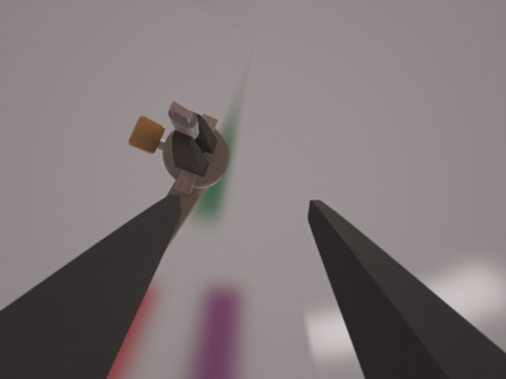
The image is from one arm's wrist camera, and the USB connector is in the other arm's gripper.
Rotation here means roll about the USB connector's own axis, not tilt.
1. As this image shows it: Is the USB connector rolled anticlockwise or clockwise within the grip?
Clockwise
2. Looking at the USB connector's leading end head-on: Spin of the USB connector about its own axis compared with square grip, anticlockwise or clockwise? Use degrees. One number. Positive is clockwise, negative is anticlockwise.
10
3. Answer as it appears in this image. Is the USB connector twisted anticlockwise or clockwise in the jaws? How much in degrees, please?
10° clockwise
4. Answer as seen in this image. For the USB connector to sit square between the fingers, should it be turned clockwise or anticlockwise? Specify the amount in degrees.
10° anticlockwise
